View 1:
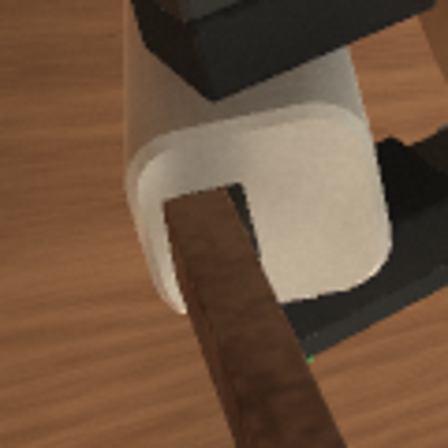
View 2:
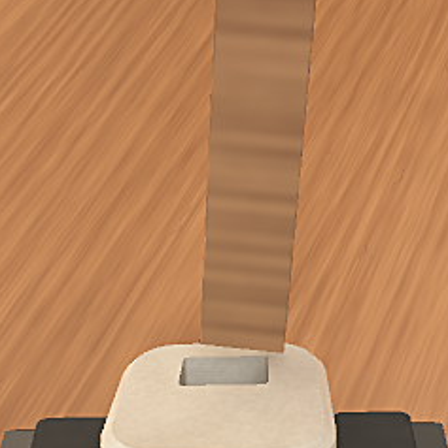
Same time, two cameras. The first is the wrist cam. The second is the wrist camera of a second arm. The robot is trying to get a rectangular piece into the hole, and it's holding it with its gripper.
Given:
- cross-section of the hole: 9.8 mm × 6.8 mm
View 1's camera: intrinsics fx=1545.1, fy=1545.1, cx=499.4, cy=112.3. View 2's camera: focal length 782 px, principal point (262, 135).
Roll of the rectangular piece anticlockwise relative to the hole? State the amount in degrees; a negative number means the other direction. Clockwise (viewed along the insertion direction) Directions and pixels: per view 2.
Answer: -5

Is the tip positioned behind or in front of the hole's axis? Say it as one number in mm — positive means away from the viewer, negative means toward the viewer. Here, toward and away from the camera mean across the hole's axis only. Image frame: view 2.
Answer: +1.4

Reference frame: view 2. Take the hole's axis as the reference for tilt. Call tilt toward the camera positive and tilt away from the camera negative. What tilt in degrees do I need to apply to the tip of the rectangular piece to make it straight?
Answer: +10°

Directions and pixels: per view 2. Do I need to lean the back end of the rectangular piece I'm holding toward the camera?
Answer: No.

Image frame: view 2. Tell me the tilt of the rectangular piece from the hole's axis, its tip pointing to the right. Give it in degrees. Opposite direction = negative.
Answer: -4

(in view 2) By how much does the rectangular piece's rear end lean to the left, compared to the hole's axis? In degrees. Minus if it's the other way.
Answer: -4

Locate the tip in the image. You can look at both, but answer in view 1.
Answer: (200, 235)

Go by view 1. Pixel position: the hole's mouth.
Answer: (219, 229)

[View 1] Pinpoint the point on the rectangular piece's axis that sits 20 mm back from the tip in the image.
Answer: (243, 338)

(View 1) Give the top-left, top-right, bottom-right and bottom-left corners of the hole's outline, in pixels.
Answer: (174, 196), (242, 181), (262, 260), (197, 275)

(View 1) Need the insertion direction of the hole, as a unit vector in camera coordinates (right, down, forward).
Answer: [-0.20, -0.49, 0.85]

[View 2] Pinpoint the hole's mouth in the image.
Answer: (224, 370)

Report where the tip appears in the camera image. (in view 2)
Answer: (244, 332)

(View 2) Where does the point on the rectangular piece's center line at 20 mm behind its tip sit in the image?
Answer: (255, 171)

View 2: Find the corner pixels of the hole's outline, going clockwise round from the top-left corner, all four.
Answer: (183, 357), (267, 355), (268, 384), (177, 385)

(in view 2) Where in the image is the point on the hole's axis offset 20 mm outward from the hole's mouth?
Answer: (219, 199)

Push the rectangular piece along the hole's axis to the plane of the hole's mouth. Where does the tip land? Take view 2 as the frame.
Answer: (245, 363)

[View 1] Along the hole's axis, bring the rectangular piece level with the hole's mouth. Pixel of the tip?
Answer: (199, 213)
